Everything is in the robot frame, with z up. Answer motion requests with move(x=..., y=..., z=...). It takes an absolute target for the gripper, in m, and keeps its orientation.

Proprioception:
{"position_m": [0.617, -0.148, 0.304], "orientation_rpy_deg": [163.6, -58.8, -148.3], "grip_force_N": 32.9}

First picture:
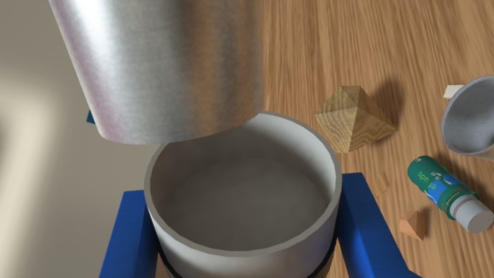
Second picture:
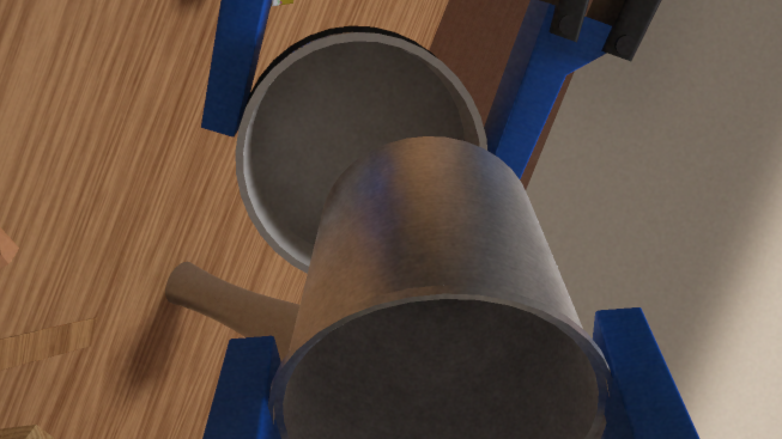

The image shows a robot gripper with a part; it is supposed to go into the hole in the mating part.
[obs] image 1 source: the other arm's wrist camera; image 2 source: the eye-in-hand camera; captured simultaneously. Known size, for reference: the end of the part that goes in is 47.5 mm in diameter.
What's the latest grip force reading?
32.9 N

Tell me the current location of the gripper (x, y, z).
[0.617, -0.148, 0.304]
